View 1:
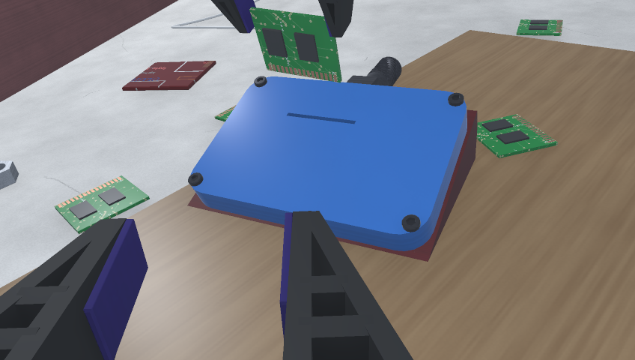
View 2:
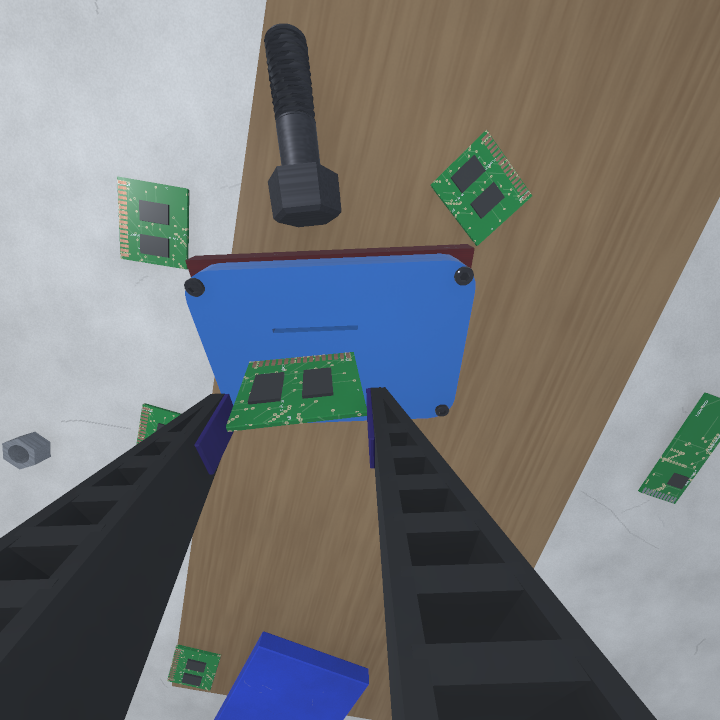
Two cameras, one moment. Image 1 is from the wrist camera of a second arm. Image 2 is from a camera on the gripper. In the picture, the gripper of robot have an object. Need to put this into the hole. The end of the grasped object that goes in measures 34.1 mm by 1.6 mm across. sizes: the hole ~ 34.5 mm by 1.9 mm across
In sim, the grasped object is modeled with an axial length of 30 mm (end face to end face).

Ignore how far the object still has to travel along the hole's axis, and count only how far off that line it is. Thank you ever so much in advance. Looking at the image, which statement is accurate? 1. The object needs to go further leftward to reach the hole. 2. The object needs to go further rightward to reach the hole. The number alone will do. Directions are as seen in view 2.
2

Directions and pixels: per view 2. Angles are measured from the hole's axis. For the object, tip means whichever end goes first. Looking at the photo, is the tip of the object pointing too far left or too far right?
It's pointing too far left.

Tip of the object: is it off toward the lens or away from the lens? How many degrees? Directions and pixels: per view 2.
Away from the lens, 2°

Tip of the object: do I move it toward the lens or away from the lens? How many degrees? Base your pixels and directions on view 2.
Toward the lens, 2°
